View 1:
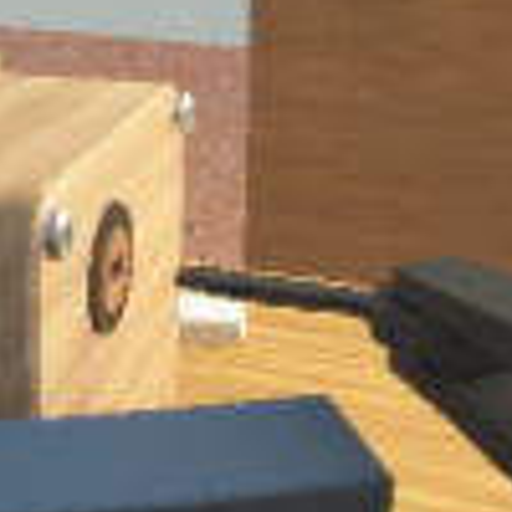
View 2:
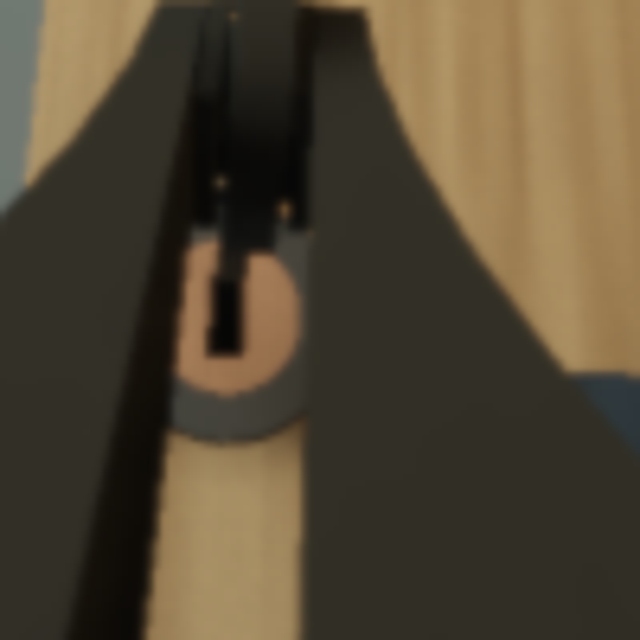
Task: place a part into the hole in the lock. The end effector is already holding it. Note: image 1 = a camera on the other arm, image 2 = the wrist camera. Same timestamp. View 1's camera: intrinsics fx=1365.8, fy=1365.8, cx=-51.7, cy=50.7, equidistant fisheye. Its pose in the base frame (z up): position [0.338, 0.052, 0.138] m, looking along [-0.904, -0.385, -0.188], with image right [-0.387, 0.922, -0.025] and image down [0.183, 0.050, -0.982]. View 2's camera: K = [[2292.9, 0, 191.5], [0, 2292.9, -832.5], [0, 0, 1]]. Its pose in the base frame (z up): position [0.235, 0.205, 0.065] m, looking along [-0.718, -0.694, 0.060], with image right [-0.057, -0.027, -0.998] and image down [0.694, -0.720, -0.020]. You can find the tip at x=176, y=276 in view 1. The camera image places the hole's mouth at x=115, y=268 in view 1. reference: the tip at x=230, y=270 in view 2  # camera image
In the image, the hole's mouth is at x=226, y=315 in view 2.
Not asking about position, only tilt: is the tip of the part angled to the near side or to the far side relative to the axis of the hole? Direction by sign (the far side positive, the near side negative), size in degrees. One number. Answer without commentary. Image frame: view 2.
0.5
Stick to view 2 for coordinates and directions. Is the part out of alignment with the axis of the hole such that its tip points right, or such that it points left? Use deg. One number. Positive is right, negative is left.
-3.8
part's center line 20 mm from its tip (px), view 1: x=317, y=299
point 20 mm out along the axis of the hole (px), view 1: x=255, y=282
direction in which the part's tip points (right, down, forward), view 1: [-0.92, -0.12, 0.37]
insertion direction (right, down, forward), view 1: [-0.92, -0.05, 0.38]
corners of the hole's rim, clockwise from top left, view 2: x=209, y=271, x=247, y=273, x=244, y=359, x=204, y=357
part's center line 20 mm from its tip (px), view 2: x=244, y=169
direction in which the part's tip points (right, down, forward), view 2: [-0.04, 0.71, 0.70]
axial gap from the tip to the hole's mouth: 8.7 mm
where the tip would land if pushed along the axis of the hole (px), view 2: x=231, y=310
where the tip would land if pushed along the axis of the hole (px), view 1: x=116, y=270
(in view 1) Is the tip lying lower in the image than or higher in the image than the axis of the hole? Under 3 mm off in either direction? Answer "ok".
ok
